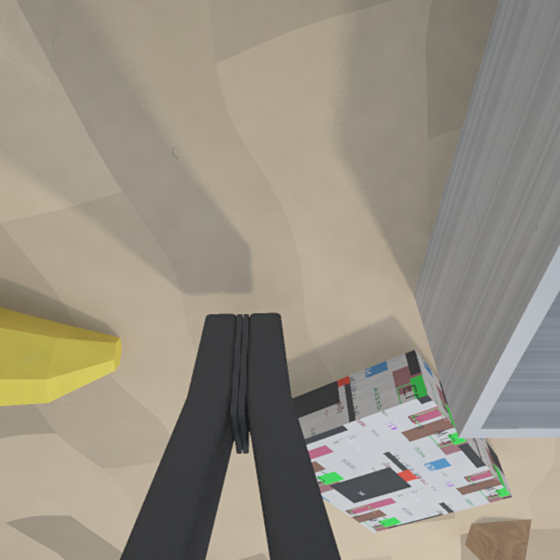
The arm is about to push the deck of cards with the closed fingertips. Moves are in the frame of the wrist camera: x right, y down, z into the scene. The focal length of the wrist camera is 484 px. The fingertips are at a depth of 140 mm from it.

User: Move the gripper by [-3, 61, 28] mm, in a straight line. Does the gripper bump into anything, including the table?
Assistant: No

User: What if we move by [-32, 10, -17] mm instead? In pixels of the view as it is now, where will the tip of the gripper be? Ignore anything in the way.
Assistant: [113, 383]

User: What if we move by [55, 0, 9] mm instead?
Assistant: [425, 332]

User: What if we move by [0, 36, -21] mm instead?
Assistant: [239, 490]

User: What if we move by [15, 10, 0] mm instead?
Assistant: [298, 371]
